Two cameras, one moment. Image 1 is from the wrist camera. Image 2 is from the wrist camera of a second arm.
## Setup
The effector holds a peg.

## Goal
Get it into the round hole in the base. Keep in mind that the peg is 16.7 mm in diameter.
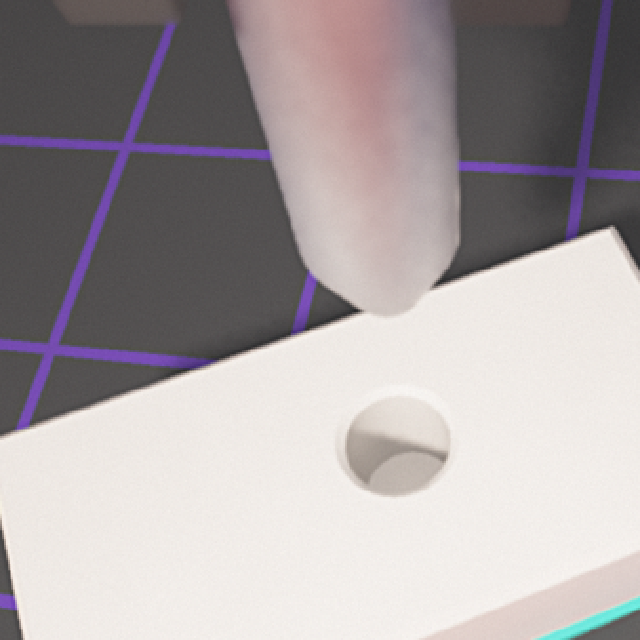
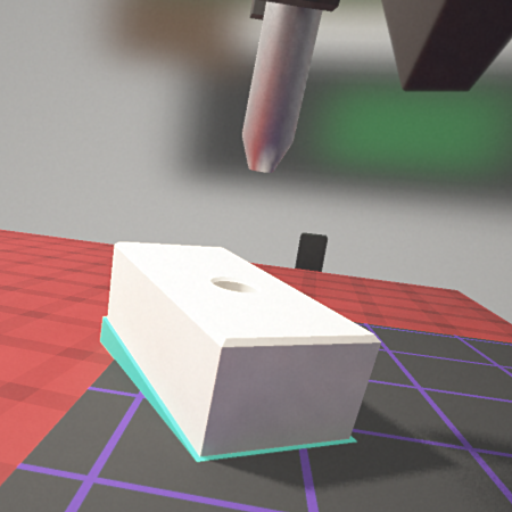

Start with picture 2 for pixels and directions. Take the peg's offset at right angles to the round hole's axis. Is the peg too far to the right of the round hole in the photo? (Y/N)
Y

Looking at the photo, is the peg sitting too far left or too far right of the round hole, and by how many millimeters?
Too far right, 1 mm

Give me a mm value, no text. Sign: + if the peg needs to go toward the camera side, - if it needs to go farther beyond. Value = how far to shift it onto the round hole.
-4

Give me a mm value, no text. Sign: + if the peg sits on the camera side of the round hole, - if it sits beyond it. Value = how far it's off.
4

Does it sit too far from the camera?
No.

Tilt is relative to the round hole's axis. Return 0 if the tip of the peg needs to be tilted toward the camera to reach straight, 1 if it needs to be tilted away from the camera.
0
